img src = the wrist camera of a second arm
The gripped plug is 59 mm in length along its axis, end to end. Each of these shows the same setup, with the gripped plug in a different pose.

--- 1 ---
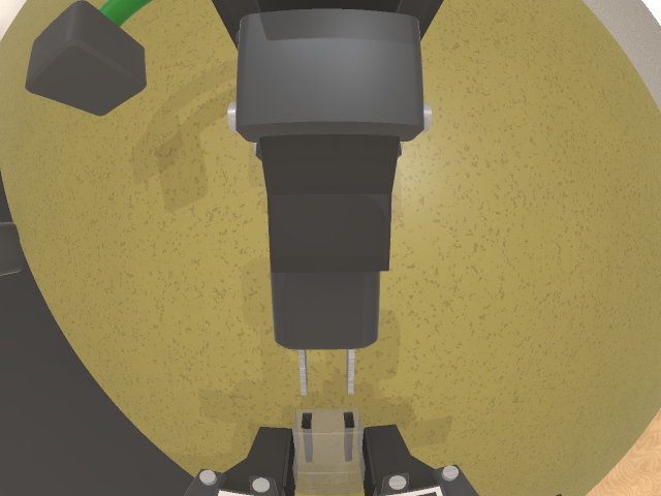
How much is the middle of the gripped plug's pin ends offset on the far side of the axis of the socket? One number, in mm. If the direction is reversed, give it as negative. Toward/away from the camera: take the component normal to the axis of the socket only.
0.0

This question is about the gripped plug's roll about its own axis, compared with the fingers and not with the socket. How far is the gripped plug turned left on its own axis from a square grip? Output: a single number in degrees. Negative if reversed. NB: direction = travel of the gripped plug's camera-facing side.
0

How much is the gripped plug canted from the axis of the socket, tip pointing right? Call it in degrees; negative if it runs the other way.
0

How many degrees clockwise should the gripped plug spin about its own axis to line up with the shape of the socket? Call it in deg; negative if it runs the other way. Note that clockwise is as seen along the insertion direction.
0

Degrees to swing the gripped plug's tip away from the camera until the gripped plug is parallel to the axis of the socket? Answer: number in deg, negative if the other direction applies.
0
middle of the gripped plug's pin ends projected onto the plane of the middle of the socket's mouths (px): [327, 420]
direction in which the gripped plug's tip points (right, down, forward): [0.01, 1.00, 0.10]

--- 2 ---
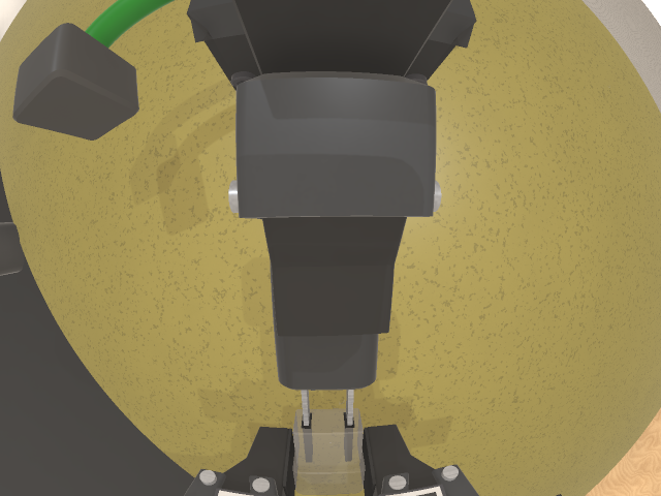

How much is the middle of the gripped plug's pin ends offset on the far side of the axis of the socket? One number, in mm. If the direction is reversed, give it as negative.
0.0

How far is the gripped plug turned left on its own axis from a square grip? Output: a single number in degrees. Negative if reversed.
1

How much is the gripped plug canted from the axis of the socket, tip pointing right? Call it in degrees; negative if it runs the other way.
0

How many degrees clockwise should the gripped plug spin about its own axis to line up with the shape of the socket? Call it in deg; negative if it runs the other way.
0

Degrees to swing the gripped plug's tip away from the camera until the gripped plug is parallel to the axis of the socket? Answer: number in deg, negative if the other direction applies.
0
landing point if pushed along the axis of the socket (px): [328, 420]
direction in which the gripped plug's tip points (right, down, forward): [0.01, 1.00, 0.10]

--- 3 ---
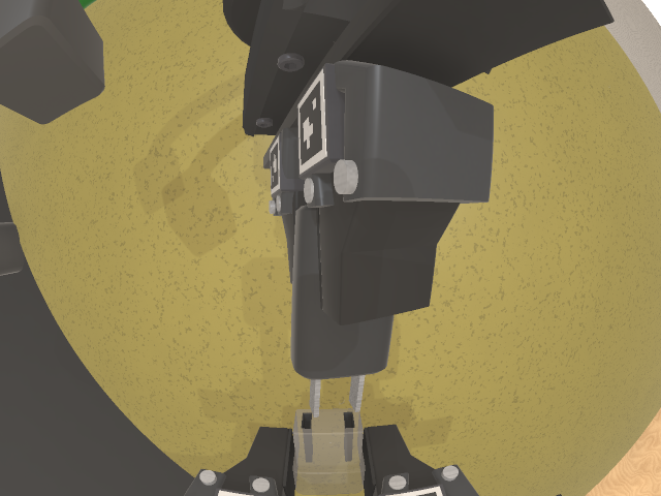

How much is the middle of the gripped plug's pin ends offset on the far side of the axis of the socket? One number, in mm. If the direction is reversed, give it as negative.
2.3

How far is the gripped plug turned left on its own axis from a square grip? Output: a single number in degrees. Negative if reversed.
6

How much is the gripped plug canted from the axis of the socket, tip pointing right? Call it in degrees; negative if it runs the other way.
-4

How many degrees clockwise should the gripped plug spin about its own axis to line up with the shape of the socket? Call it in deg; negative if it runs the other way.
14

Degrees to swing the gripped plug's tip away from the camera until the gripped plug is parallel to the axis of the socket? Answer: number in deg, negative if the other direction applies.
0
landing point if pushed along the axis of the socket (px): [334, 415]
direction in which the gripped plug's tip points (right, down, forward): [-0.06, 0.99, 0.09]

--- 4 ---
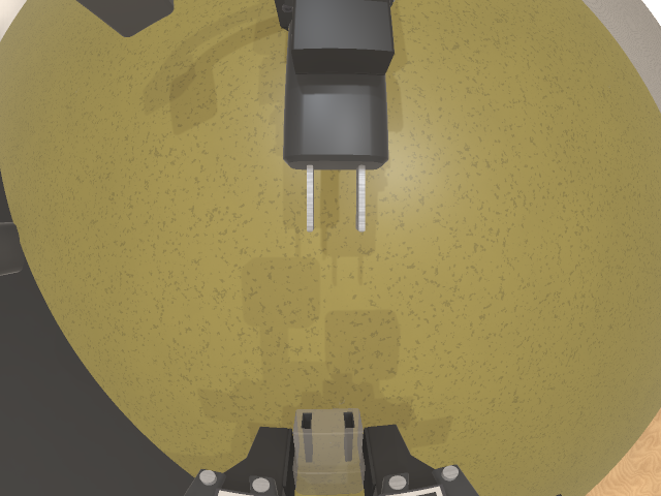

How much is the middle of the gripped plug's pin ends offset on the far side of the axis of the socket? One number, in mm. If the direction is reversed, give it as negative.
3.9

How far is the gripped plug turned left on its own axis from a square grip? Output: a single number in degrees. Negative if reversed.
0

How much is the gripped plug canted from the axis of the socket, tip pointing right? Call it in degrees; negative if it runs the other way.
-1

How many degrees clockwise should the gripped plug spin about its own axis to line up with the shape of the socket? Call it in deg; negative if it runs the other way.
0

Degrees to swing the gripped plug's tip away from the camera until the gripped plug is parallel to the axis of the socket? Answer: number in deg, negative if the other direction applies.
-3
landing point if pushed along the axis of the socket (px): [336, 412]
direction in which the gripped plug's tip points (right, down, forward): [0.00, 0.99, 0.14]

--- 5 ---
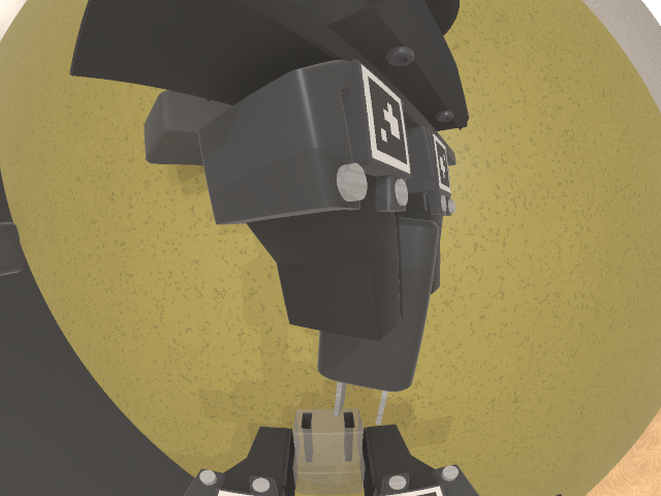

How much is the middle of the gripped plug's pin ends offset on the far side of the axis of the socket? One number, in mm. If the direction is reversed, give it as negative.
1.6

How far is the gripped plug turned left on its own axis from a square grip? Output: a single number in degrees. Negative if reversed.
-18

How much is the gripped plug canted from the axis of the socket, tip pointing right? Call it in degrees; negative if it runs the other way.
-5

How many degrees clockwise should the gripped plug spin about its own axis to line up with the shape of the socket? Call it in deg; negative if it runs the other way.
-19

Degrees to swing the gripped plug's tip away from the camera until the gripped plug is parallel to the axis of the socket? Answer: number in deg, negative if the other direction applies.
-2
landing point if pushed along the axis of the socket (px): [358, 417]
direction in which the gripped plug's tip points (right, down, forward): [-0.07, 0.99, 0.14]

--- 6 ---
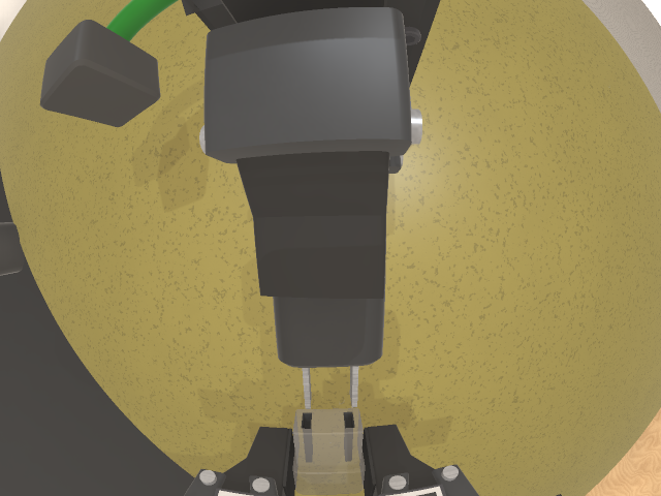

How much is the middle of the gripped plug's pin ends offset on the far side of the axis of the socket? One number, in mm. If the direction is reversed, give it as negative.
-1.5

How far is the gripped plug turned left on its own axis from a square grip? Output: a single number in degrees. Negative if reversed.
-8

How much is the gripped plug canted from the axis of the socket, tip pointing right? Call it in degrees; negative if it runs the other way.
0

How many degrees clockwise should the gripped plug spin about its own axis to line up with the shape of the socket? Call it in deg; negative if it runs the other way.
1

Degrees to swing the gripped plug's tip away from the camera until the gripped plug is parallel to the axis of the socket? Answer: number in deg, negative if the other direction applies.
-1
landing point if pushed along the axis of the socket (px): [331, 423]
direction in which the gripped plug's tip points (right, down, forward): [0.02, 0.99, 0.12]

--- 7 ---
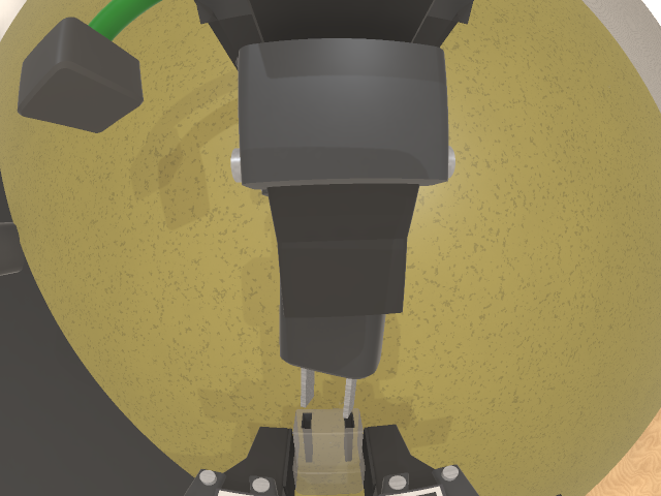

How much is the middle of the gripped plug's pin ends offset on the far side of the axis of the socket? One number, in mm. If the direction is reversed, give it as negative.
0.0

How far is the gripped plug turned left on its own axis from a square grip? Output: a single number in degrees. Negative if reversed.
21

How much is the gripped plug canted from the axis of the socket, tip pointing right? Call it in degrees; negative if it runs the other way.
-4

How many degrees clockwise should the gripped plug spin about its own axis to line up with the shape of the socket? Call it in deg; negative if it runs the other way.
-21

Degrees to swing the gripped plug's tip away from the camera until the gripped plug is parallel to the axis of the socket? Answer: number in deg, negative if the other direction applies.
0
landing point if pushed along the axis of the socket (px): [327, 420]
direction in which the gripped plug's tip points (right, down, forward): [-0.05, 0.99, 0.09]

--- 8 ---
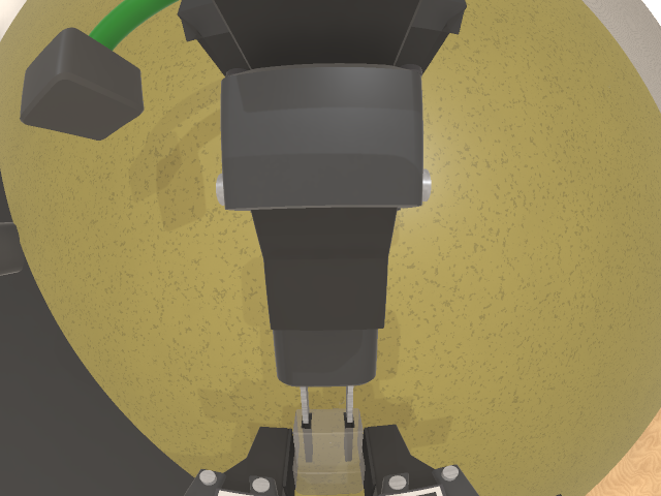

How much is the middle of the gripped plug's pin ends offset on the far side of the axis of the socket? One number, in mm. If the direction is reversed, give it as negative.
-0.3

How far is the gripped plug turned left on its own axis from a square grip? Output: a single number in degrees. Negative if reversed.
-1

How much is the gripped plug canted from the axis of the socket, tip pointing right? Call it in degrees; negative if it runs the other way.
0

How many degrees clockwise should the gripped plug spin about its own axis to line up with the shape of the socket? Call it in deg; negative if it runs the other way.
0

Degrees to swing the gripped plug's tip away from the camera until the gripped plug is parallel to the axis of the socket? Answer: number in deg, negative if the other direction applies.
0
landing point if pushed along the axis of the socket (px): [327, 420]
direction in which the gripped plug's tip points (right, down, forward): [0.02, 1.00, 0.10]
